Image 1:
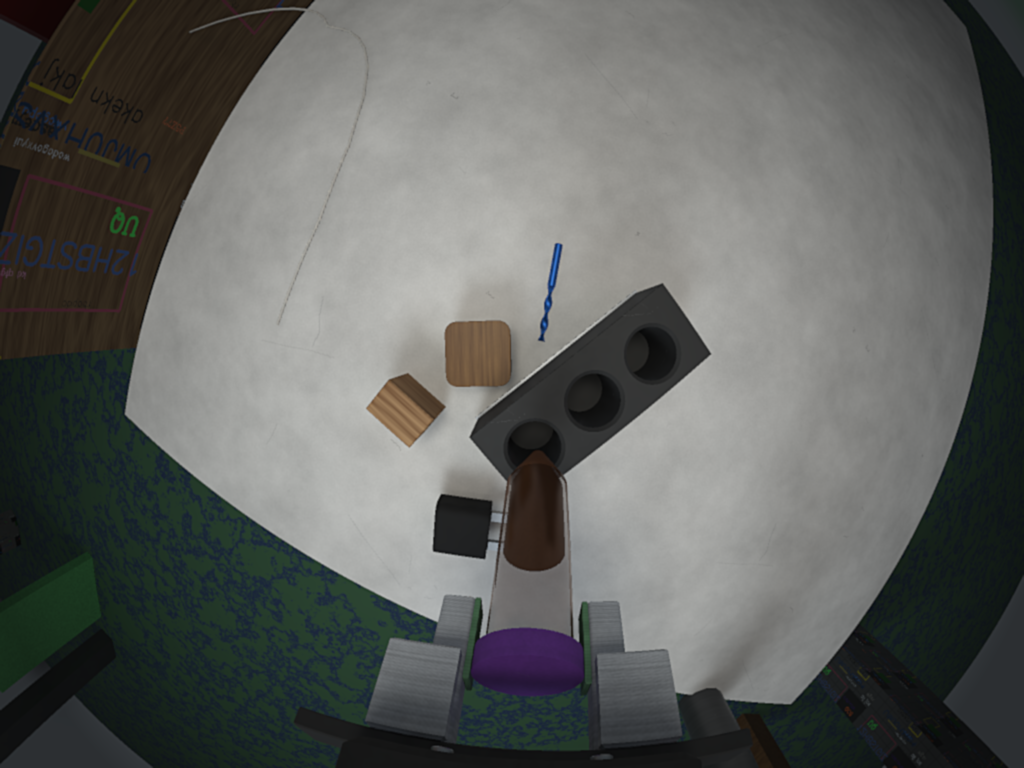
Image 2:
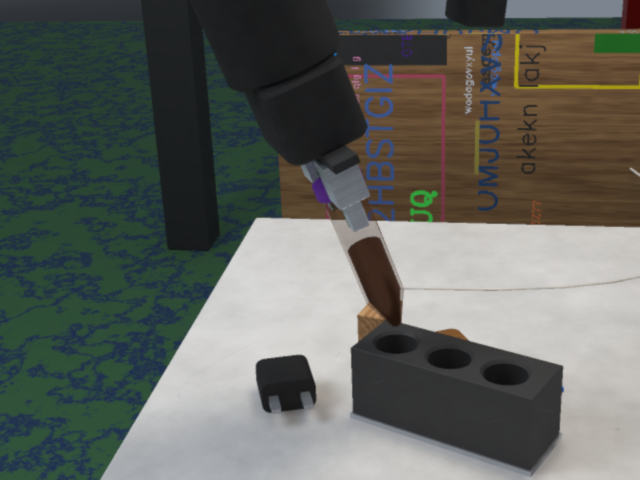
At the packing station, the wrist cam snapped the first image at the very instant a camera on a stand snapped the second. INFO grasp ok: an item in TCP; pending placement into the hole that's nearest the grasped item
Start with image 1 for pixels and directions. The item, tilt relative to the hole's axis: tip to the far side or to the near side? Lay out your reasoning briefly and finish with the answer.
Tip at (537, 456)
50 mm back along its center line: (535, 530)
If it were straight, that would be at (545, 494)
The difference has a component of 36.6 px to the far side
At about 2.39 px/mm, that's 36.6 / 2.39 = 15.3 mm
Its tail end leans asin(15.3 / 50) = 18° that way, so its tip points to the near side
Answer: near side
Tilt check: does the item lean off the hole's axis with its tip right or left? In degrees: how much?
7° right
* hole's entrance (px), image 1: (534, 448)
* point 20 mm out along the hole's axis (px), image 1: (536, 460)
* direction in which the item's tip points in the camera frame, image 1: [0.07, -0.43, 0.90]
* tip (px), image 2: (396, 324)
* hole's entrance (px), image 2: (396, 341)
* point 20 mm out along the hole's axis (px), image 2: (396, 315)
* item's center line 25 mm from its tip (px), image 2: (383, 293)
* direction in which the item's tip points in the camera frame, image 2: [0.37, 0.84, 0.39]
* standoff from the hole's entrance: 13.6 mm
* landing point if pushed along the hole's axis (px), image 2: (397, 342)
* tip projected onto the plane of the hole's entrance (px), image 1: (536, 448)
